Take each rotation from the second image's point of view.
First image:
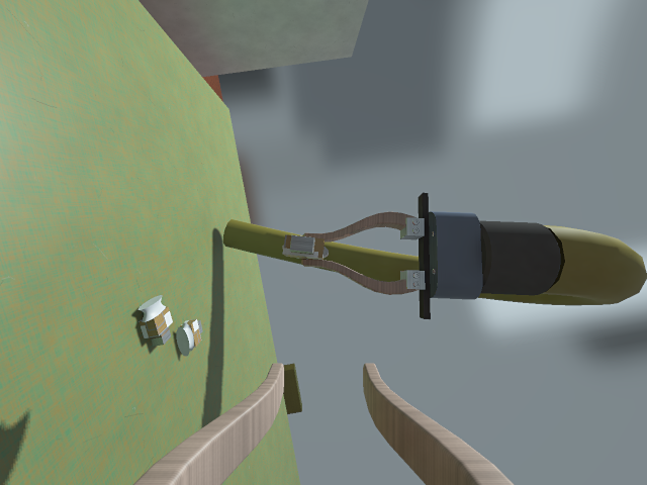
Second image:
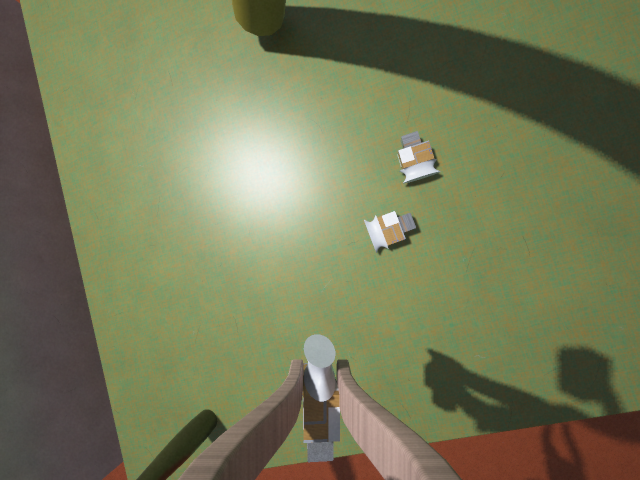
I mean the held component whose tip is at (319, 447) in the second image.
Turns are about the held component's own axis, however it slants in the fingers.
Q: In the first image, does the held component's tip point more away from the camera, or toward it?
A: toward
